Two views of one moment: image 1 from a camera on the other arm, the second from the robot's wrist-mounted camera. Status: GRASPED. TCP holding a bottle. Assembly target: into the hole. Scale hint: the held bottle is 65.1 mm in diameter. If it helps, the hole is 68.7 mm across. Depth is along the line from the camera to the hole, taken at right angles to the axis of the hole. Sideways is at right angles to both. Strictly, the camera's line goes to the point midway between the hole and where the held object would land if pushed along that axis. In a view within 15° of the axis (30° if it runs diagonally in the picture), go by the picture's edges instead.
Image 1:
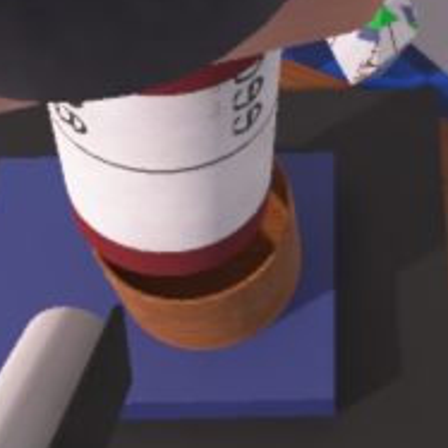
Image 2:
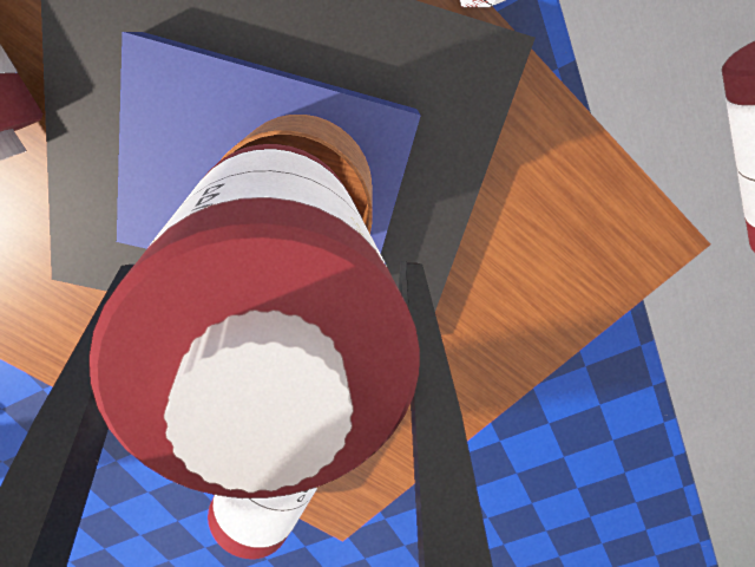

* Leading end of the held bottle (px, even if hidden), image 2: [275, 225]
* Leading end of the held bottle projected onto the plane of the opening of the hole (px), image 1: [178, 210]
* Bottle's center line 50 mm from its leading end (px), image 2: [272, 269]
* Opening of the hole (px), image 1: [190, 208]
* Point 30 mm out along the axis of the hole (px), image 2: [278, 242]
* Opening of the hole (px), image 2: [289, 216]
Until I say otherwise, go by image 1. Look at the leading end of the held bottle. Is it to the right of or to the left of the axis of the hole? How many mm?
Left, 4 mm
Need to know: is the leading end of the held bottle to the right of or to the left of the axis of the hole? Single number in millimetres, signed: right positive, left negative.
-4
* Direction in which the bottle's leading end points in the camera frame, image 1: [-0.13, 0.58, 0.80]
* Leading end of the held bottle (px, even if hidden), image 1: [172, 194]
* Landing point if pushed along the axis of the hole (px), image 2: [280, 215]
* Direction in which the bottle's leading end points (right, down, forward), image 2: [-0.17, -0.39, 0.91]
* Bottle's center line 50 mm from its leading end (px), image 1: [165, 100]
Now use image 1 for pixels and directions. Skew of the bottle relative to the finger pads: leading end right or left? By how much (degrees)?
Left, 9 deg
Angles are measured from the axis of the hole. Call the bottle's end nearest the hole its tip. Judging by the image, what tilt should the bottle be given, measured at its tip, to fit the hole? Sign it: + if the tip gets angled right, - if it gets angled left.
9°
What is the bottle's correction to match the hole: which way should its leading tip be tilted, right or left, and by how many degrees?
Right, 9 degrees
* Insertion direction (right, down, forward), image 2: [-0.01, -0.45, 0.89]
